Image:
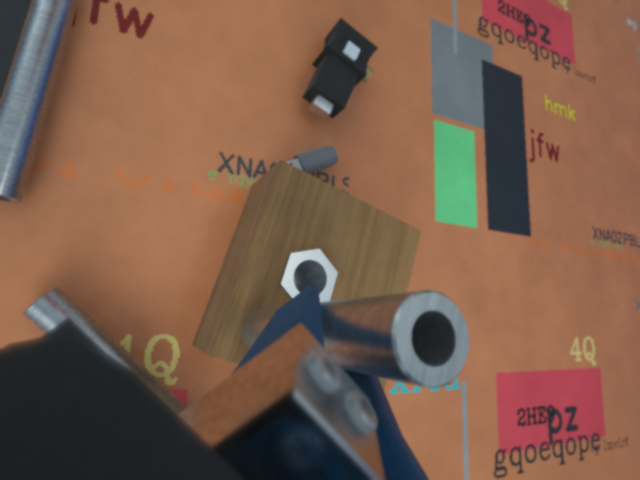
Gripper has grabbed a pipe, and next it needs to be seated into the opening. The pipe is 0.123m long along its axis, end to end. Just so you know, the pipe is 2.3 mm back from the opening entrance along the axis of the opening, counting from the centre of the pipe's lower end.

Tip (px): (260, 329)
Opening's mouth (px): (310, 278)
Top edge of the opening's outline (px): (310, 259)
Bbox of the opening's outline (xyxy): [293, 259, 326, 296]
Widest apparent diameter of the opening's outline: 37 px
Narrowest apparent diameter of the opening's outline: 33 px
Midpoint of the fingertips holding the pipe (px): (320, 324)
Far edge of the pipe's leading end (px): (279, 328)
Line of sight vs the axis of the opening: 25°
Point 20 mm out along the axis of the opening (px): (328, 275)
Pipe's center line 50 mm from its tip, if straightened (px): (304, 337)
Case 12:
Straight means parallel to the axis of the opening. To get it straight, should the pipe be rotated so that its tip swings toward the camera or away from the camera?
Toward the camera
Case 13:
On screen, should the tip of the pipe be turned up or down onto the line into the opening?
up
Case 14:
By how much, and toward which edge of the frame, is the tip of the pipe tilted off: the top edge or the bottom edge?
3° toward the bottom edge
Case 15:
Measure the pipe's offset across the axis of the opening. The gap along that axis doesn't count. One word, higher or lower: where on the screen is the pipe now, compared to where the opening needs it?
lower
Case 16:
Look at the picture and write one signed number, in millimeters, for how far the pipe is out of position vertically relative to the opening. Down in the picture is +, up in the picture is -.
+24.5 mm
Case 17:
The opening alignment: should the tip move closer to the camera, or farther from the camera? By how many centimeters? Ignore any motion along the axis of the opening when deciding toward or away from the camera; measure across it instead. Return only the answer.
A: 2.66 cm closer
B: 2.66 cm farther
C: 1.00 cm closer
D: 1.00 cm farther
B
